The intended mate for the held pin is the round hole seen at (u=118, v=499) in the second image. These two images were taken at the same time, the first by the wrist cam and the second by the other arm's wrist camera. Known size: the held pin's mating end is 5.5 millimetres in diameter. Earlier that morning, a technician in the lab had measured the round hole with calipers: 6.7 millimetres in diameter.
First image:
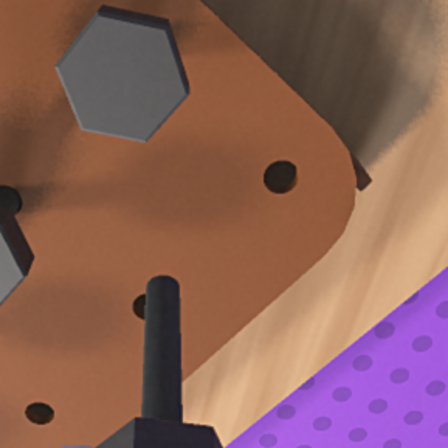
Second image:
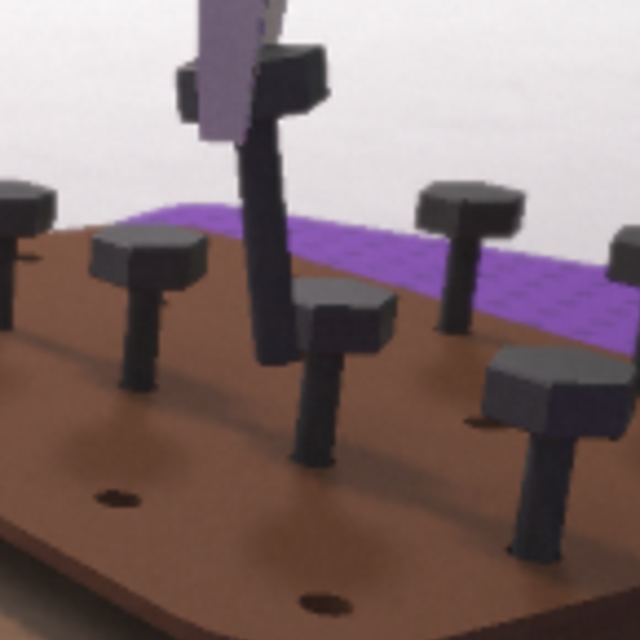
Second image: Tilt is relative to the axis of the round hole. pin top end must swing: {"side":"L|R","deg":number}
{"side":"R","deg":10}

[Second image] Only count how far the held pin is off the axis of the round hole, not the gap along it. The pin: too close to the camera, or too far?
Too close

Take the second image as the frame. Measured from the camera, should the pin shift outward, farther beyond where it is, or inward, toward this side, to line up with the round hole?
Outward

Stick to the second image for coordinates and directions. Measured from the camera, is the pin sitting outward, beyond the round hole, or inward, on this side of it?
Inward

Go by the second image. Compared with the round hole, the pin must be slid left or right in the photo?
Left

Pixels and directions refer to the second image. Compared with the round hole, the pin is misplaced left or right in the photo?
Right

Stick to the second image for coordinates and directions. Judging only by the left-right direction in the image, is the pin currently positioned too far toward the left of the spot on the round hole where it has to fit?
No
